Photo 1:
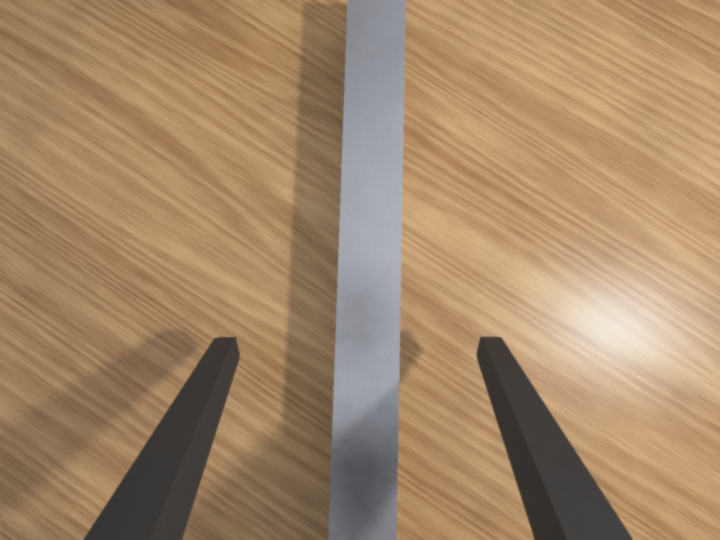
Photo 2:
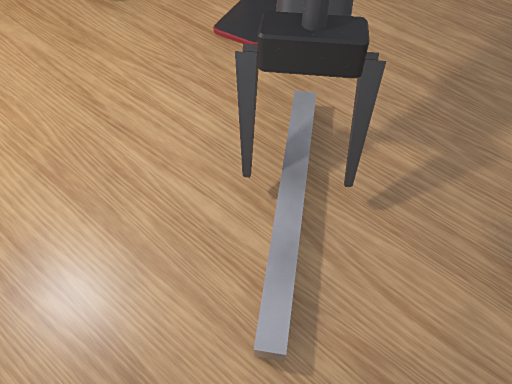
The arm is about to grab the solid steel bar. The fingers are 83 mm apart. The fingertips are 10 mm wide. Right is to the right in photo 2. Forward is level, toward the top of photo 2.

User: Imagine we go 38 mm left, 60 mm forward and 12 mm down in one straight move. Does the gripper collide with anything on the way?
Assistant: Yes.
